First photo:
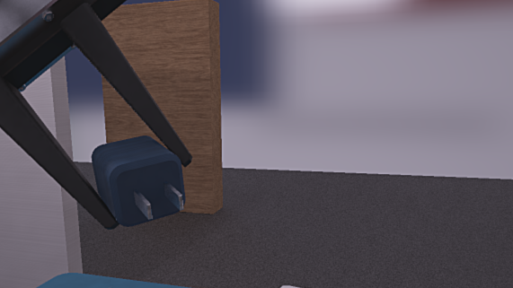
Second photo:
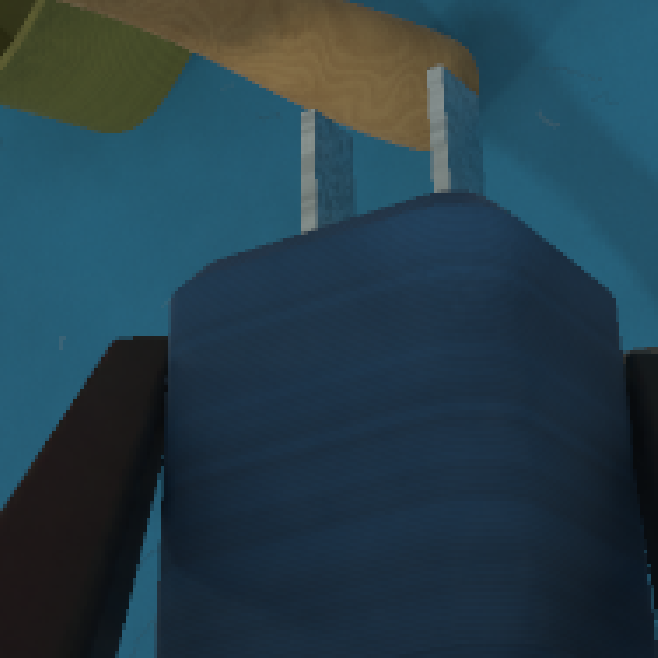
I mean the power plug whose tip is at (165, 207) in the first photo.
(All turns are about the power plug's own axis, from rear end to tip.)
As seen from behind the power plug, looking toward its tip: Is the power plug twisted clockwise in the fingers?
No

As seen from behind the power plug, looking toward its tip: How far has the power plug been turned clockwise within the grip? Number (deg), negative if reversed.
-31
